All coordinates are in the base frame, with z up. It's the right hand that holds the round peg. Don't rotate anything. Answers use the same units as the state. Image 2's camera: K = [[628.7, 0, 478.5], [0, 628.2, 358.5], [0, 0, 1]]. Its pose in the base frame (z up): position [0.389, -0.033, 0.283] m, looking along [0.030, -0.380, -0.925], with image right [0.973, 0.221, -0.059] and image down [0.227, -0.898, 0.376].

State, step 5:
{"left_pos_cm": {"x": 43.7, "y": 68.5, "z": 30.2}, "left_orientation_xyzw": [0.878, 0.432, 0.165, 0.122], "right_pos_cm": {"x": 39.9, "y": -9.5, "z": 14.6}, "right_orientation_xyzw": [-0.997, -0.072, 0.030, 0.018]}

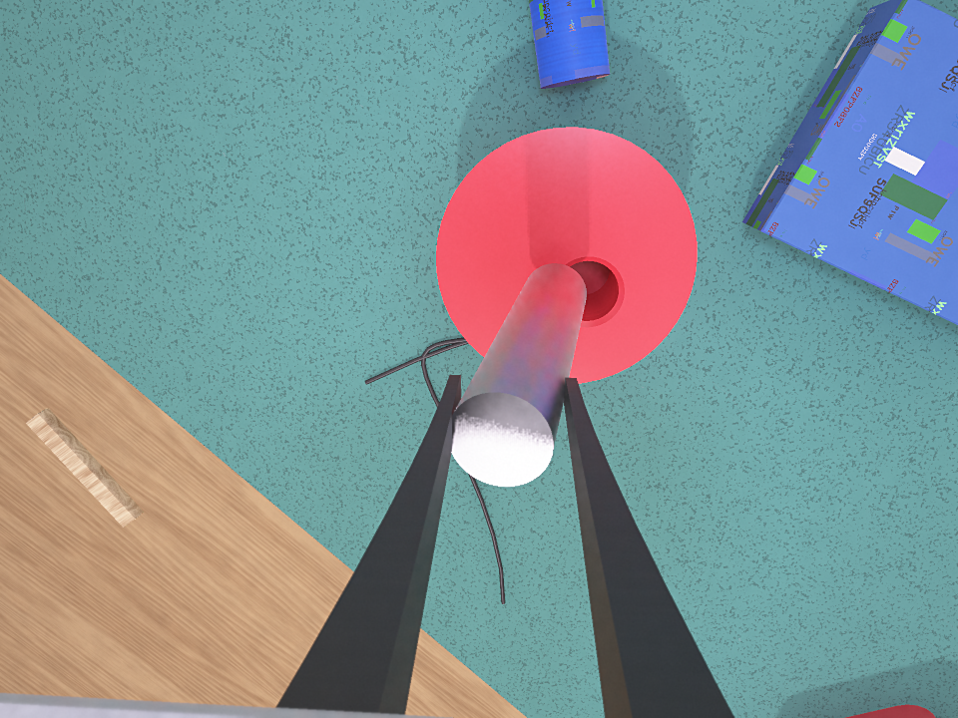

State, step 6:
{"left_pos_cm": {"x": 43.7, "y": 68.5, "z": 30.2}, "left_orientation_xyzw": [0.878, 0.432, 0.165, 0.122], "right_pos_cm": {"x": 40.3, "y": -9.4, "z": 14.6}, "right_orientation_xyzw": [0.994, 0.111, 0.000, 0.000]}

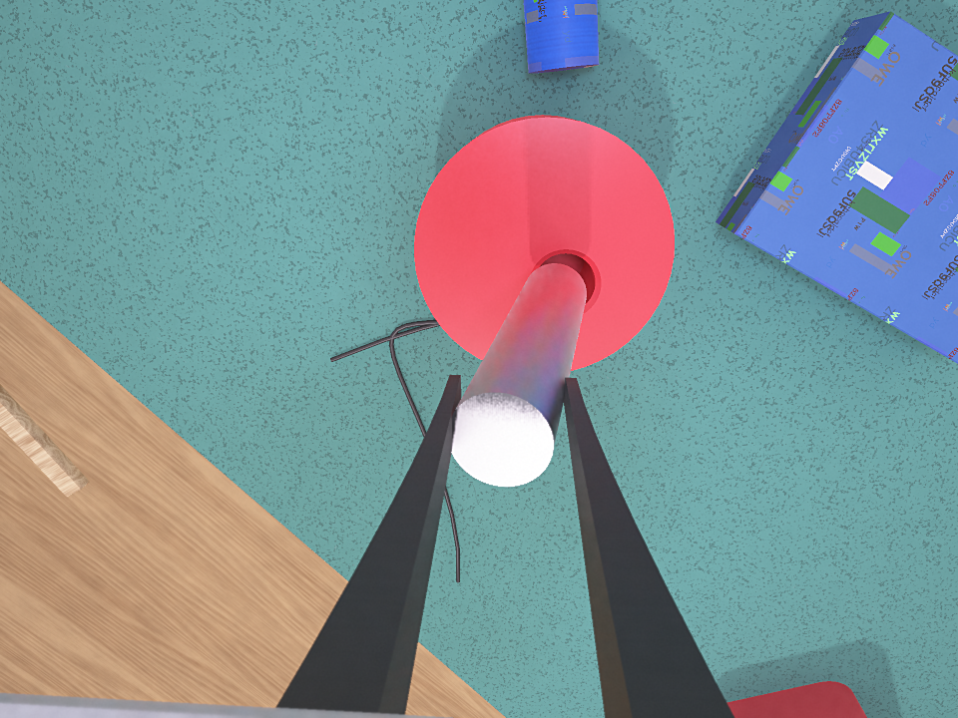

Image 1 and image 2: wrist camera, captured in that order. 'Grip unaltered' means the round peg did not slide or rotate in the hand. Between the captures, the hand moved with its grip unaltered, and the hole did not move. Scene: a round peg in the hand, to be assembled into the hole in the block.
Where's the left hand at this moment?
{"x": 43.7, "y": 68.5, "z": 30.2}

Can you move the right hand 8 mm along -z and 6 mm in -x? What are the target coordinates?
{"x": 39.7, "y": -9.4, "z": 13.8}

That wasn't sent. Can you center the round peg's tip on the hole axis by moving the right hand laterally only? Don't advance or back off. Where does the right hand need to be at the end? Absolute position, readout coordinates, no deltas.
{"x": 40.8, "y": -9.5, "z": 14.6}
